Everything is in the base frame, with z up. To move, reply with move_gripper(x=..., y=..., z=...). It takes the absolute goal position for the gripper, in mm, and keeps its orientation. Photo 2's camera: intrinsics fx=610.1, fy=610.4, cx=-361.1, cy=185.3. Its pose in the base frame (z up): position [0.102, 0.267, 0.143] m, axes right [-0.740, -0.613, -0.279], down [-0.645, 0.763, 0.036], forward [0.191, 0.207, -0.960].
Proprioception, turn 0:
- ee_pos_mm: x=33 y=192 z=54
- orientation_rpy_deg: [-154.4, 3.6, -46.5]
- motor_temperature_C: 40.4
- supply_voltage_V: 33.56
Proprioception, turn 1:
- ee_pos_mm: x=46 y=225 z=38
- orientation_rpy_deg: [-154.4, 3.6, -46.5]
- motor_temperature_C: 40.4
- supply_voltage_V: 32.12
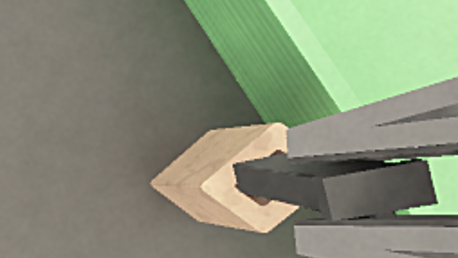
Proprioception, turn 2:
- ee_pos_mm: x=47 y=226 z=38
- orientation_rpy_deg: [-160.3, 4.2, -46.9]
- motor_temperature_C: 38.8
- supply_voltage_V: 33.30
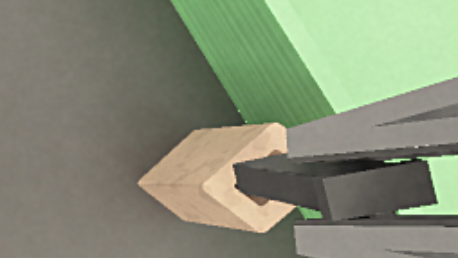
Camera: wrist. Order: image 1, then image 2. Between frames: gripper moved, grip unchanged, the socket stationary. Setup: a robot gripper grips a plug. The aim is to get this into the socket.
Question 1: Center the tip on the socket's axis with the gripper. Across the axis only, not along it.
move_gripper(x=45, y=226, z=38)

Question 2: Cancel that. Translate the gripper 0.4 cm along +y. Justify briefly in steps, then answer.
Now at x=47 y=226 z=38
Move by x=0 y=4 z=0
x: 47 + 0 = 47
y: 226 + 4 = 230
z: 38 + 0 = 38
So: move_gripper(x=47, y=230, z=38)

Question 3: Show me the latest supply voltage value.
33.30 V
